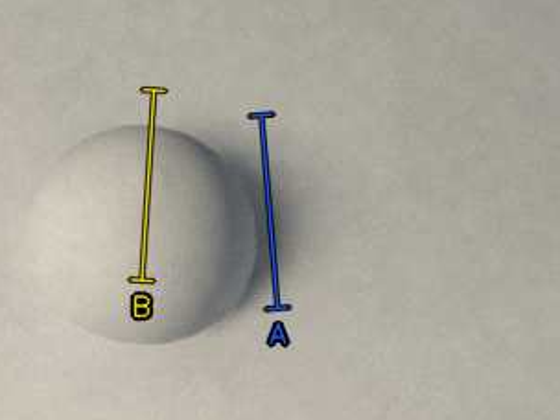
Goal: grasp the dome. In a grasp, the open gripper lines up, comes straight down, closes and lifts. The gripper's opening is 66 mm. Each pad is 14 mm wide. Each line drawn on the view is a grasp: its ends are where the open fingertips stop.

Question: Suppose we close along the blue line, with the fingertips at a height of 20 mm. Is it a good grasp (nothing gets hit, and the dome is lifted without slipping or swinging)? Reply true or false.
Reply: false
